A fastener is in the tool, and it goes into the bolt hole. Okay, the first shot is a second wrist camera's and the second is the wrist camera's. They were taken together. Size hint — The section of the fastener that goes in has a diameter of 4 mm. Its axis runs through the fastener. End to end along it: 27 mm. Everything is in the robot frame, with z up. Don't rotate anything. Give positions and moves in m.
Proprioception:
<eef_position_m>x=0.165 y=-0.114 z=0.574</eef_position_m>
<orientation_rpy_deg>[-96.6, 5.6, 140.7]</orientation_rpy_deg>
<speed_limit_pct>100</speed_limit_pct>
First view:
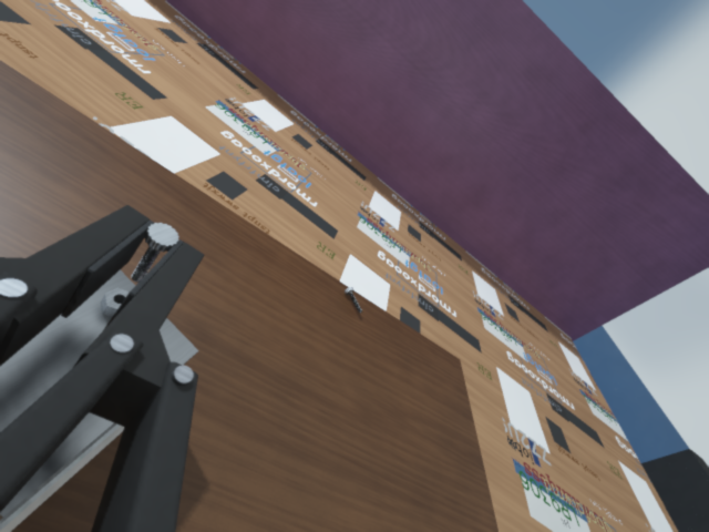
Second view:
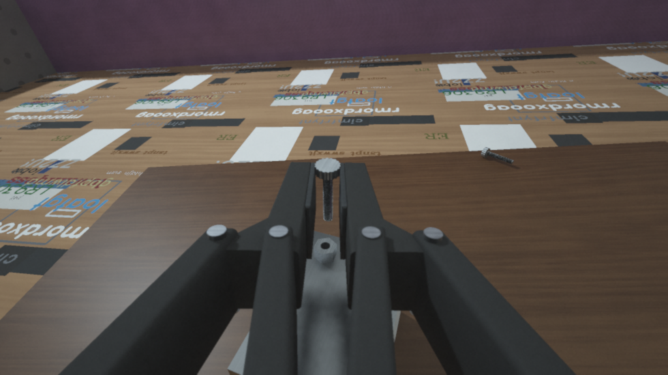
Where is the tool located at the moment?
x=0.165 y=-0.114 z=0.574
